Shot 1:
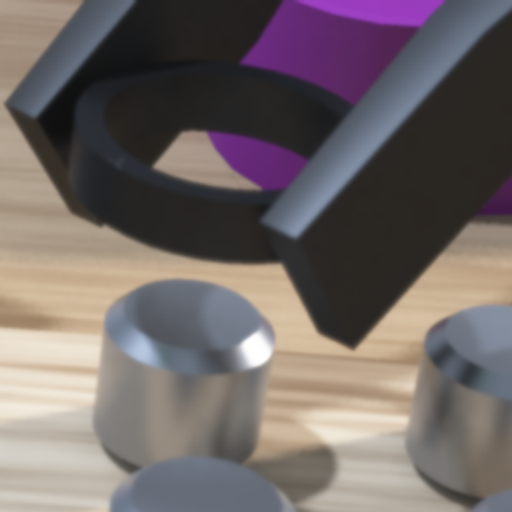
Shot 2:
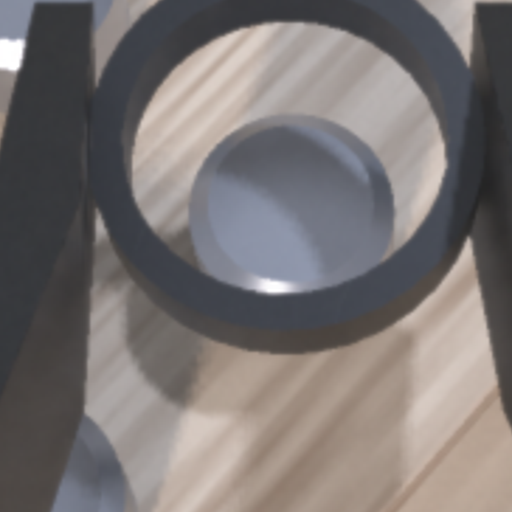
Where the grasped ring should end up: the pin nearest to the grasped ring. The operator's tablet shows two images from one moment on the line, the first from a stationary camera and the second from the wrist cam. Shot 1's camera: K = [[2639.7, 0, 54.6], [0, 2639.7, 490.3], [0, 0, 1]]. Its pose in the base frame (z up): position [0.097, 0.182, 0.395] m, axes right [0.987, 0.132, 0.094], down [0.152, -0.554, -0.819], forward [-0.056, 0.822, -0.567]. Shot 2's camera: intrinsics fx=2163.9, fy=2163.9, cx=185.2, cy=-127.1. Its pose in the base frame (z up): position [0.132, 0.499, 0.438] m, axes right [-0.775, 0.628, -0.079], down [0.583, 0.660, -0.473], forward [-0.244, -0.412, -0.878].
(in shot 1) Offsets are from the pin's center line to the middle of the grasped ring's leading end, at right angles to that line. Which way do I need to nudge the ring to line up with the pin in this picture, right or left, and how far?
Left, 1.1 mm
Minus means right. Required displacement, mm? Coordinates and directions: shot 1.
1.1 mm
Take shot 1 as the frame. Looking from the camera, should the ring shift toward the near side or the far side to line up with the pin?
Near side
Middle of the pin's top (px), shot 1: (192, 313)
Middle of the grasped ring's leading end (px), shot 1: (220, 189)
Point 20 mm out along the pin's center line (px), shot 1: (214, 156)
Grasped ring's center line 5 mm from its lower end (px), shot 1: (226, 149)
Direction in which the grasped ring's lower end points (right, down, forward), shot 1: [-0.10, 0.82, 0.57]
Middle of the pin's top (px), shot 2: (290, 202)
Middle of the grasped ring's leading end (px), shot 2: (287, 165)
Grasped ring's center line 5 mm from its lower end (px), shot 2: (285, 145)
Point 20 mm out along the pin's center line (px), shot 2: (282, 124)
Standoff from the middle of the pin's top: 15.3 mm
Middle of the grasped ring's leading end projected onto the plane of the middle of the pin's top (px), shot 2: (293, 223)
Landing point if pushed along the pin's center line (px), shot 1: (202, 307)
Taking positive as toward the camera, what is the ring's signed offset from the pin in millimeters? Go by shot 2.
+2.1 mm
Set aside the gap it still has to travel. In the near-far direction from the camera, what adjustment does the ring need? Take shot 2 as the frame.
Move it farther from the camera.
